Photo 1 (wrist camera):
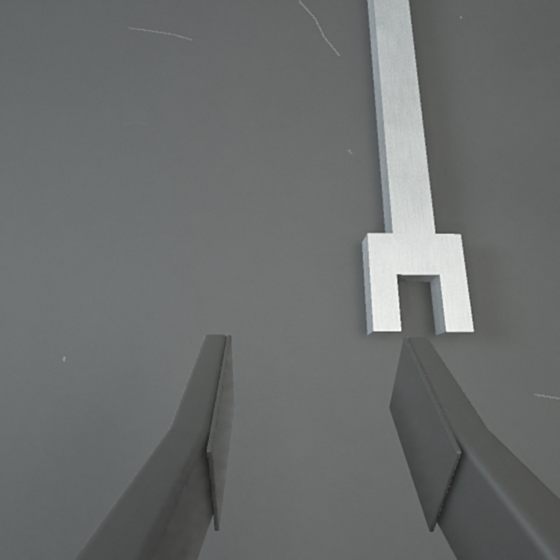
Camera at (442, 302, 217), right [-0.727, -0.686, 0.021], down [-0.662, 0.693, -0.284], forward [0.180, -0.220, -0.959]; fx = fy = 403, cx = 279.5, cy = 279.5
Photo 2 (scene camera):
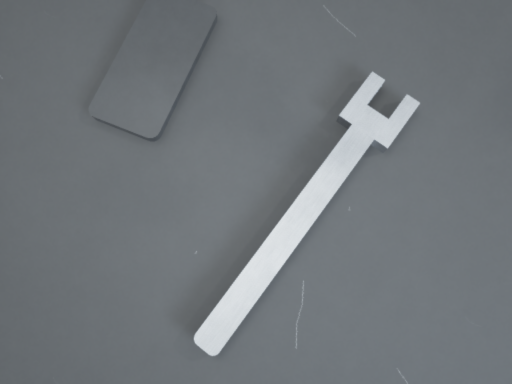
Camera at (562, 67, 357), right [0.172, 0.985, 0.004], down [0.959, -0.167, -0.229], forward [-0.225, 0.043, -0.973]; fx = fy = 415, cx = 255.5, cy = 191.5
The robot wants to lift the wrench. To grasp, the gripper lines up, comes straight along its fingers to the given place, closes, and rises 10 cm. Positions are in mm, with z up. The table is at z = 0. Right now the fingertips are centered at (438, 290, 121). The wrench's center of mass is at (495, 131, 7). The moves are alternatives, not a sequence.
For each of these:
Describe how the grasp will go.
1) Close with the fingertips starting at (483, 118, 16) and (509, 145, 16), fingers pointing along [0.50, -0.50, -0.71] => It's held firmly, and lifts cleanly.
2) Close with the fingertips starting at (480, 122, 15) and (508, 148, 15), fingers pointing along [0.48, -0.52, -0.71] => It's held firmly, and lifts cleanly.
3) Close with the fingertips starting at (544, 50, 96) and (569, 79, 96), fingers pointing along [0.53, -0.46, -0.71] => The fingers miss it, and close on air.
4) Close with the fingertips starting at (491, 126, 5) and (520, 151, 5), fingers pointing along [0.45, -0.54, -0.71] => A finger hits the wrench on the way in.
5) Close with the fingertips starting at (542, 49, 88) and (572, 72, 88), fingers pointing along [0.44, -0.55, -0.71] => The fingers miss it, and close on air.
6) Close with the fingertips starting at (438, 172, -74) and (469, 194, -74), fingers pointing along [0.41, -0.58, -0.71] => A finger hits the table on the way in.
